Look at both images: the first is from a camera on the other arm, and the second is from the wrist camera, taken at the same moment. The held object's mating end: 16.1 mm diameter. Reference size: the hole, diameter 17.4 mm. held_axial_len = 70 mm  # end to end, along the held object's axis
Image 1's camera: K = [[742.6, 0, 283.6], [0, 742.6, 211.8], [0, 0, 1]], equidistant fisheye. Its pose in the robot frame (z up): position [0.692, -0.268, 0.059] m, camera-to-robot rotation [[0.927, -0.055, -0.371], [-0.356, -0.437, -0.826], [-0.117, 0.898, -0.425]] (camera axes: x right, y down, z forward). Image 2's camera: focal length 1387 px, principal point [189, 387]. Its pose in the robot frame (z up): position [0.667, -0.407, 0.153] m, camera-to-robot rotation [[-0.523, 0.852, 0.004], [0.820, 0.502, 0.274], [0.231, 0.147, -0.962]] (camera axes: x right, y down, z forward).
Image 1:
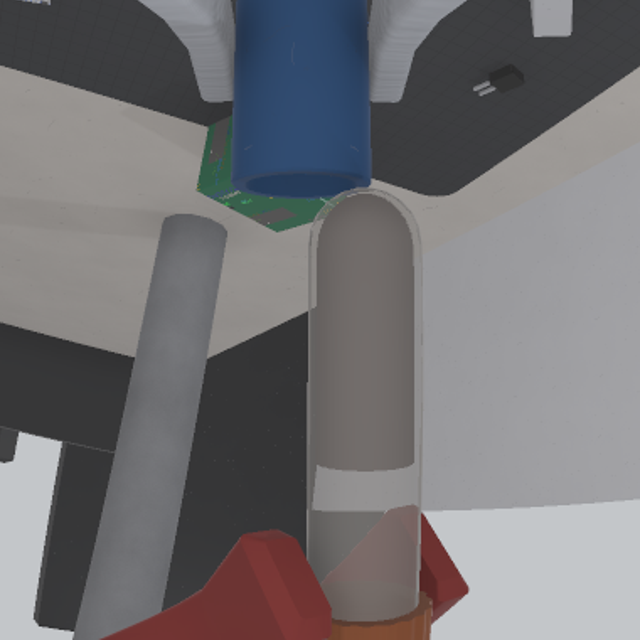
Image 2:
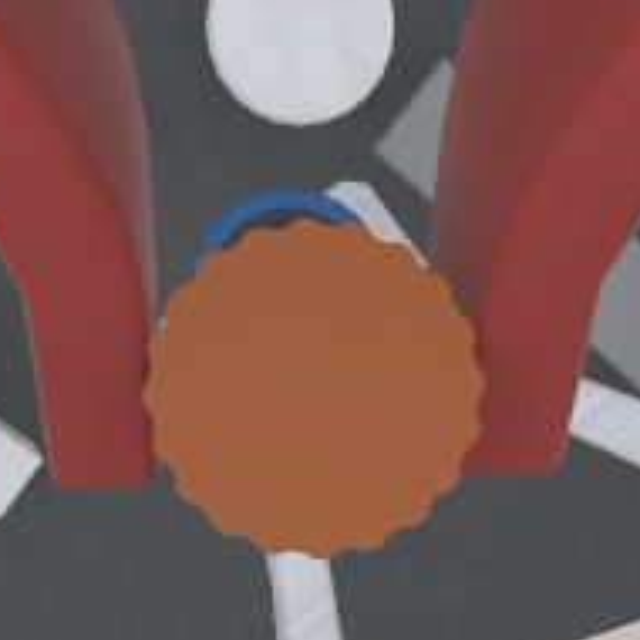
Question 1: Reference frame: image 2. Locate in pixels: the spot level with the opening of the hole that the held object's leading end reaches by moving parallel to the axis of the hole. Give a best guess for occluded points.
[268, 391]
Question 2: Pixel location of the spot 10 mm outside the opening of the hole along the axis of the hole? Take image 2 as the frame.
[295, 277]
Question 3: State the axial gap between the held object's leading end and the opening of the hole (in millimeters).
2.1
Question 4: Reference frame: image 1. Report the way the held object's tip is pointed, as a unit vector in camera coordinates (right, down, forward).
[0.01, -0.99, 0.17]
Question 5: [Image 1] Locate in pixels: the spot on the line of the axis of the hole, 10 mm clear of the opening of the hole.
[300, 251]
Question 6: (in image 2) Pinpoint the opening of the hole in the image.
[290, 285]
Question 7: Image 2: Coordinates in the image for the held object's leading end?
[269, 391]
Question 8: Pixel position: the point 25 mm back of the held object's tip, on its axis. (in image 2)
[279, 390]
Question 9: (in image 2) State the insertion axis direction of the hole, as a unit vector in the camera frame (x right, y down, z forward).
[0.02, 0.00, 1.00]
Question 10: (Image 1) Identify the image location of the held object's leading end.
[364, 189]
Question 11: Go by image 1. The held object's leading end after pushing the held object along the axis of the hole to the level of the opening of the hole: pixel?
[364, 175]
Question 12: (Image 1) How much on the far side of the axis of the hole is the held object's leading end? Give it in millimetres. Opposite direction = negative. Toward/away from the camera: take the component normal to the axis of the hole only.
-7.5
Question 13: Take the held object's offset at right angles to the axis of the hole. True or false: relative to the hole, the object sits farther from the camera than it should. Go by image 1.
False
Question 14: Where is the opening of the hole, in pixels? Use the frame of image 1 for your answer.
[301, 186]
